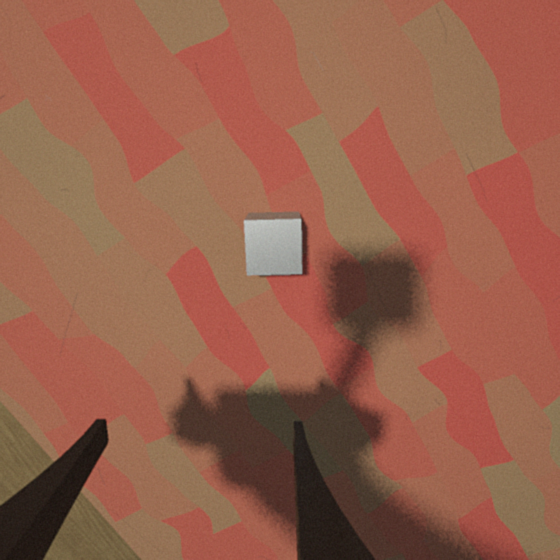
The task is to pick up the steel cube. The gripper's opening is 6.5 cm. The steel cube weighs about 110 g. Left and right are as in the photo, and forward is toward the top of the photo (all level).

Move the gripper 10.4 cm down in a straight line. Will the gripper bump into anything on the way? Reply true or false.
true
